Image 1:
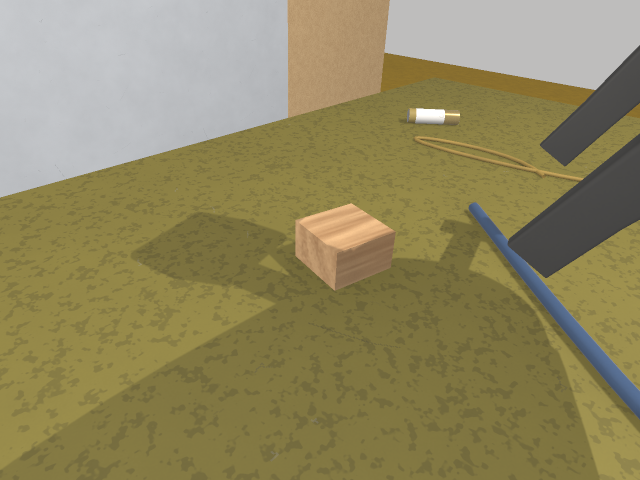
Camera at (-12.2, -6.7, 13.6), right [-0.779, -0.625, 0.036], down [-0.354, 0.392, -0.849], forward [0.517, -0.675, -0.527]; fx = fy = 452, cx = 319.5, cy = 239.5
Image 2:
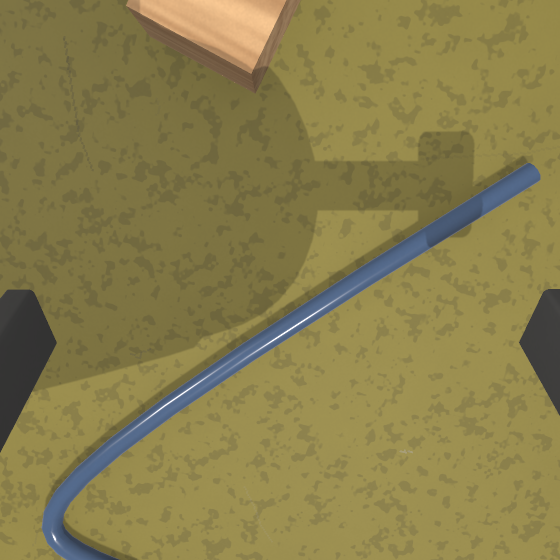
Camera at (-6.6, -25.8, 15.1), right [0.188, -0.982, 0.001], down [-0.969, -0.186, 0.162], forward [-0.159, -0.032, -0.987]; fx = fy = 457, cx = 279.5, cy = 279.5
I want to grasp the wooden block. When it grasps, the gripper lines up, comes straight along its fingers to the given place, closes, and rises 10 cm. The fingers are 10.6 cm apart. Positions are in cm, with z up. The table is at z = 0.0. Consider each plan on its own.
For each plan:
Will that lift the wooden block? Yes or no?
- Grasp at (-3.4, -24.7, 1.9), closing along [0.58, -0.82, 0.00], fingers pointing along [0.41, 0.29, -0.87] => No
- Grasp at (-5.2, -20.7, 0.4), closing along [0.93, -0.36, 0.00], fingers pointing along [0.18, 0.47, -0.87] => No
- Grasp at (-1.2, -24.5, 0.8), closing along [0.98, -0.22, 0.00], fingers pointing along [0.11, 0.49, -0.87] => Yes
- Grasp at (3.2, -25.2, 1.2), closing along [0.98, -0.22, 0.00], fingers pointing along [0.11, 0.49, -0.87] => No
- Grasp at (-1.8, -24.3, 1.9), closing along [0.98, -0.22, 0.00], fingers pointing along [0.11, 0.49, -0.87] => Yes
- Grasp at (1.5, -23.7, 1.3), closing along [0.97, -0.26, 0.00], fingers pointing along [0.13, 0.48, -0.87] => Yes
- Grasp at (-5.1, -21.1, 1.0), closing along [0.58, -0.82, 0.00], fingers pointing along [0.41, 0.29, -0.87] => No
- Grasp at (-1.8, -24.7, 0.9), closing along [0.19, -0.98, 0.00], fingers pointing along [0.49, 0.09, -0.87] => Yes
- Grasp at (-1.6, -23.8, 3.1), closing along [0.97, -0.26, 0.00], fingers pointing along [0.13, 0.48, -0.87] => No
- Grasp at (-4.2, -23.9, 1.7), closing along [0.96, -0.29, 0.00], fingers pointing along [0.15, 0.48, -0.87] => No
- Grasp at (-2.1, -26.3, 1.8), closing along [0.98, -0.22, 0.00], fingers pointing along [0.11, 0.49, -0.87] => No
